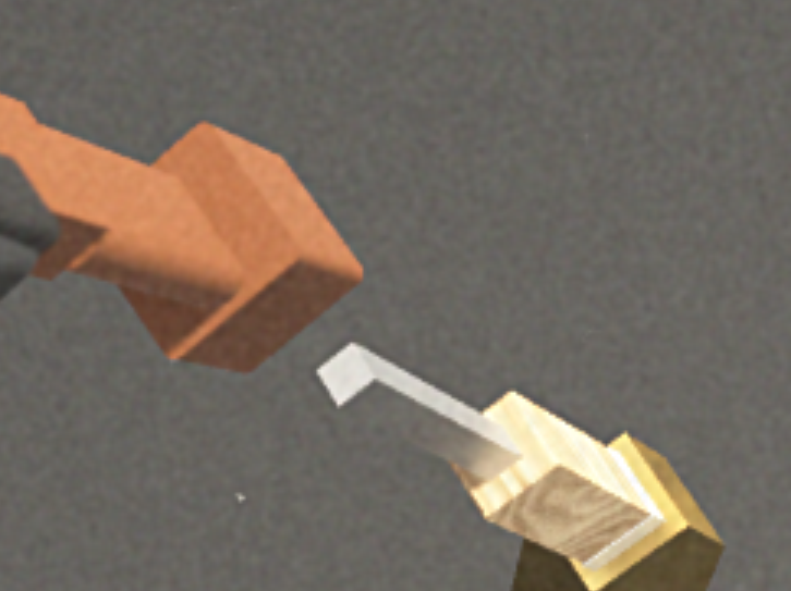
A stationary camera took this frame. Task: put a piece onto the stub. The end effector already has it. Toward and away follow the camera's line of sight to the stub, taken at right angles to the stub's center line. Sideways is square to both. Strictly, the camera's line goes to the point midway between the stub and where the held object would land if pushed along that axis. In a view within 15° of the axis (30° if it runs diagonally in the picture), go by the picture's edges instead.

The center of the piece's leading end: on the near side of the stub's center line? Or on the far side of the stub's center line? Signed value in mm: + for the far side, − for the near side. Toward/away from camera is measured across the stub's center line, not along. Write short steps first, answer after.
Leading end at (261, 264), stub at (345, 374)
Gap along the axis ≈ 53.0 mm
Pushed straight on, it lands at (487, 395)
Its miss has a component of 133.8 px to the near side
Scale that way ≈ 8.06 px/mm
Offset = 133.8 / 8.06 = 16.6 mm
Final answer: -16.6
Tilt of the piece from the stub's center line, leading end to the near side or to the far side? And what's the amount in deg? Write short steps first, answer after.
Leading end at (261, 264)
30 mm back along its center line: (120, 218)
If it were straight, that would be at (82, 161)
The difference has a component of 56.1 px to the near side
At about 10.43 px/mm, that's 56.1 / 10.43 = 5.4 mm
Its tail end leans asin(5.4 / 30) = 10° that way, so its leading end points to the far side
Final answer: 10° to the far side
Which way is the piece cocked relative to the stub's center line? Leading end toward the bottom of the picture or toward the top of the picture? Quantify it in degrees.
5° up
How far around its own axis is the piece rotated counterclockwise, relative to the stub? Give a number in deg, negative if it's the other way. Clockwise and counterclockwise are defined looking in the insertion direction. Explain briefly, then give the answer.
Across its leading end, its midline runs from (200, 315) to (323, 212)
Matched to the stub, that would run from (199, 314) to (323, 213)
So it's rolled about 1° counterclockwise
Final answer: +1
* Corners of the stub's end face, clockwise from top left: (316, 370), (352, 342), (375, 378), (338, 406)
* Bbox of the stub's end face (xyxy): [316, 342, 375, 406]
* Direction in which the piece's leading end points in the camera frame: [0.41, 0.01, 0.91]
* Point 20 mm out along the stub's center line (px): (263, 330)
